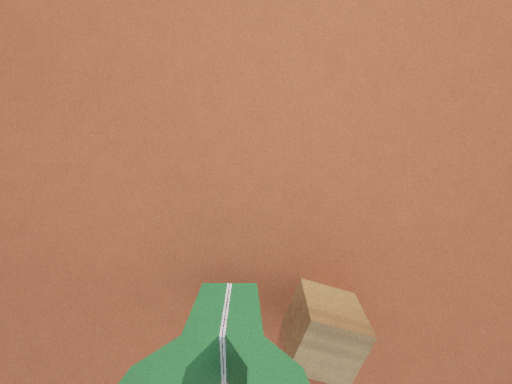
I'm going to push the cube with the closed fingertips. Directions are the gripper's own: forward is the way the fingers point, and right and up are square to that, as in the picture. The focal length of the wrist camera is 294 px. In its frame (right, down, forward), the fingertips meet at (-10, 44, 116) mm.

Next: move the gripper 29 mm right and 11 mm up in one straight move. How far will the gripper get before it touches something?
About 18 mm
